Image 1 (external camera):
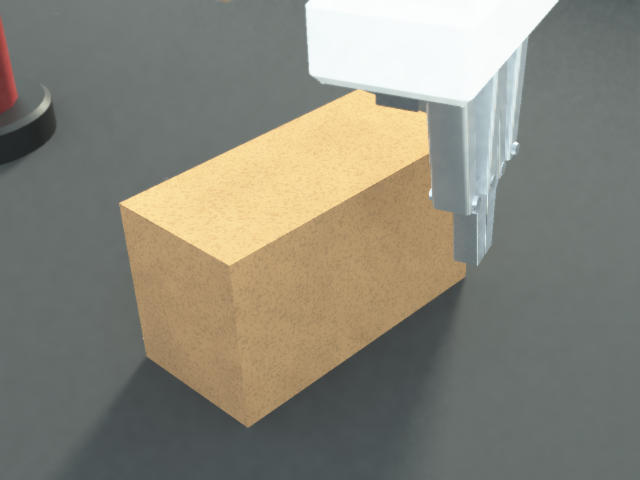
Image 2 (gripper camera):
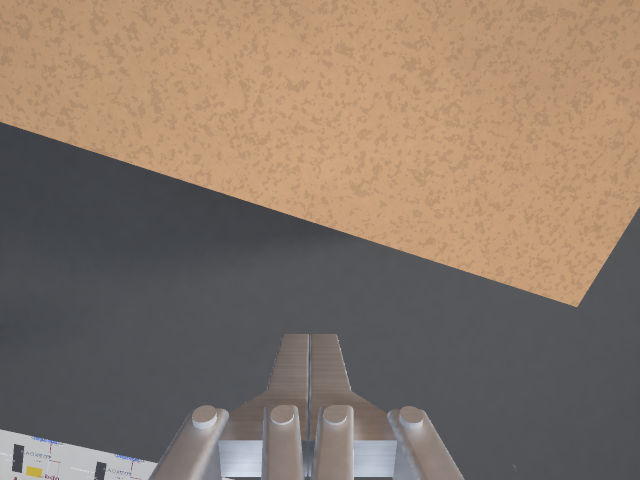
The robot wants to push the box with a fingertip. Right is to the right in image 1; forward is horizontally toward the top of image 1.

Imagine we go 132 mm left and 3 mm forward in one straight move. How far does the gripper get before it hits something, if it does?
About 46 mm
